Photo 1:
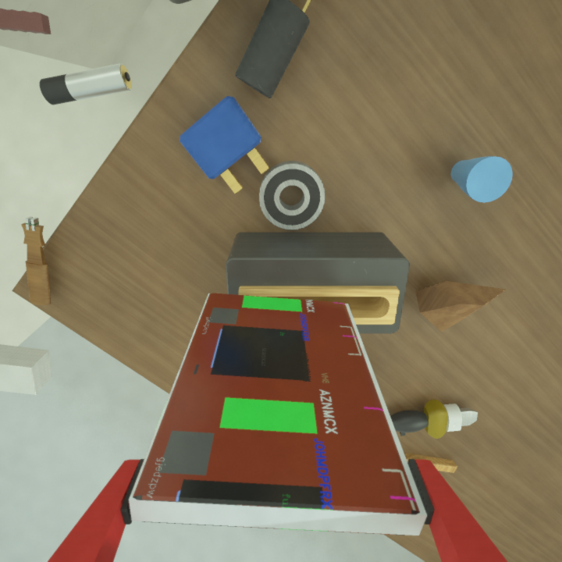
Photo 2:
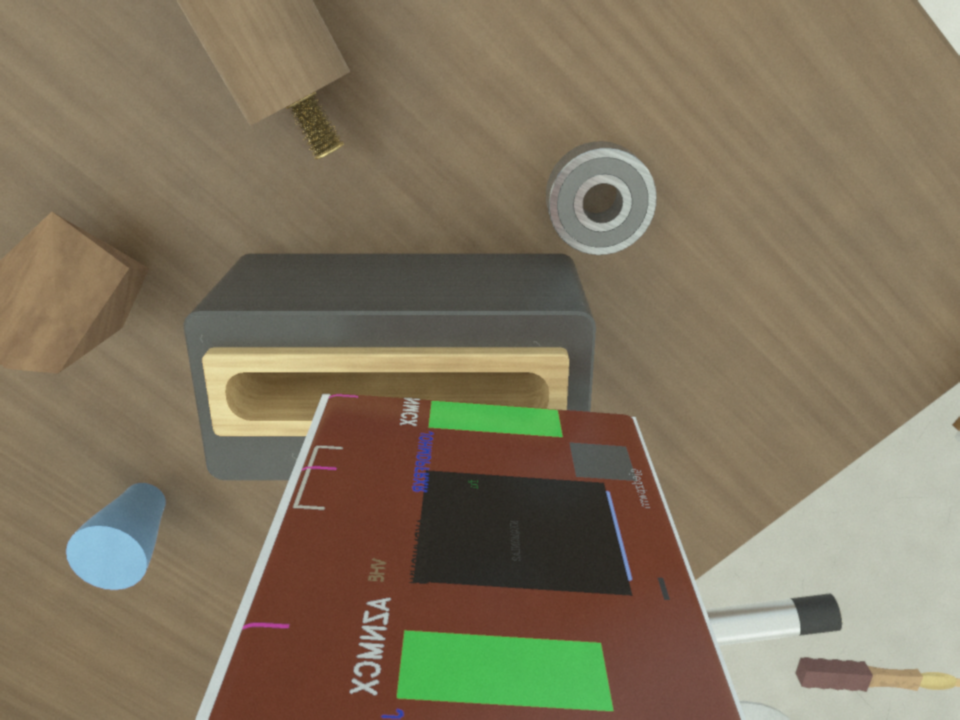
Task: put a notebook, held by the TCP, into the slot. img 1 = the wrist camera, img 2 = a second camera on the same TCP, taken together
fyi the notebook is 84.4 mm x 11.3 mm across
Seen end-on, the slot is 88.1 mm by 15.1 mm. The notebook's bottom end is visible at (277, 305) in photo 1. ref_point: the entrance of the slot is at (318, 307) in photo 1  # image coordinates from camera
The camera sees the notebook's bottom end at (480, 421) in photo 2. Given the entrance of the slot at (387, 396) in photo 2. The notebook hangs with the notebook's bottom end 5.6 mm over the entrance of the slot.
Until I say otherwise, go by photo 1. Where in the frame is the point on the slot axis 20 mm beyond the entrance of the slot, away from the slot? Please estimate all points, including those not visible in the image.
(321, 324)

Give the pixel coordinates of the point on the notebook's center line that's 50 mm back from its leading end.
(277, 356)

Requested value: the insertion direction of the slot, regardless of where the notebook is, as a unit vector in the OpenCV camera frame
[0.00, -0.42, 0.91]

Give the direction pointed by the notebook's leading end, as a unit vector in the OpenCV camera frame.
[0.00, -0.42, 0.91]

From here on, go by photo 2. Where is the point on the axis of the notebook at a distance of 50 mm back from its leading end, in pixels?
(480, 536)

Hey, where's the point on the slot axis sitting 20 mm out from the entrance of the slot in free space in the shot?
(379, 433)

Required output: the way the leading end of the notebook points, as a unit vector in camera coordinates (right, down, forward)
[0.00, -0.42, 0.91]

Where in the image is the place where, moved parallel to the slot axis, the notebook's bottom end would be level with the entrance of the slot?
(480, 411)

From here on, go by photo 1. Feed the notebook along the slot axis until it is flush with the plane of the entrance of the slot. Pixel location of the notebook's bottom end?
(277, 301)

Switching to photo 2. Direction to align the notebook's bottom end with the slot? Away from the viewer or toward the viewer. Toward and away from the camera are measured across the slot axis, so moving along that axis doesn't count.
Toward

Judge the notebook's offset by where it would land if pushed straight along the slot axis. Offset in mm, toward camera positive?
-1 mm

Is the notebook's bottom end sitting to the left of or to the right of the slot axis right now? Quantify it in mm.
Right, 26 mm

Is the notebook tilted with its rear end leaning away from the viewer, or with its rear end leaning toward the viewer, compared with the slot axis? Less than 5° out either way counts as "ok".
ok

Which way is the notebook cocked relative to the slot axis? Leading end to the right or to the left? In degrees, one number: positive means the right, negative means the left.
0

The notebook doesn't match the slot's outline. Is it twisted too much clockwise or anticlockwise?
clockwise

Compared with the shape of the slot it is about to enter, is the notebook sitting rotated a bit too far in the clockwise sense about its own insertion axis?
Yes

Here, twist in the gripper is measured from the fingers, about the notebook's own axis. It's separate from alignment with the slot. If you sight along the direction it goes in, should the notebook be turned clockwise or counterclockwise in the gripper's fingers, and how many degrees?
Counterclockwise, 5 degrees
